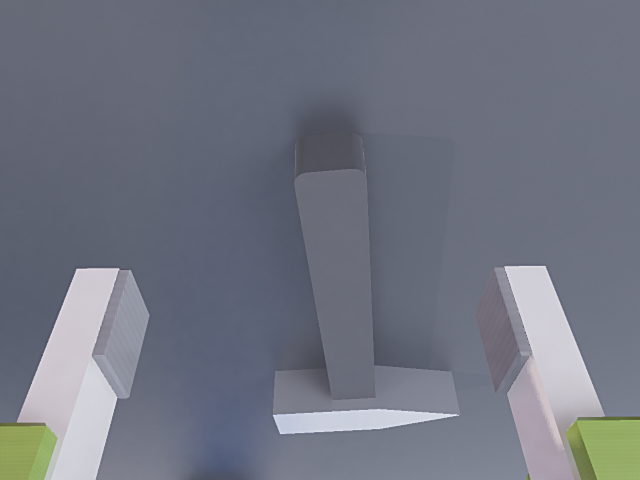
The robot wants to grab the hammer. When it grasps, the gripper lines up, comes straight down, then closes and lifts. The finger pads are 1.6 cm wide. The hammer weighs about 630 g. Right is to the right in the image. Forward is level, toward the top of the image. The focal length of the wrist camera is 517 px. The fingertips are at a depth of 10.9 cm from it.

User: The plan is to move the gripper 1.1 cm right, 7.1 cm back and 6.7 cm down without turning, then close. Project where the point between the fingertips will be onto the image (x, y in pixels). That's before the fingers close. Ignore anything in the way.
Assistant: (340, 263)

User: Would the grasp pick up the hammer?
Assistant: No
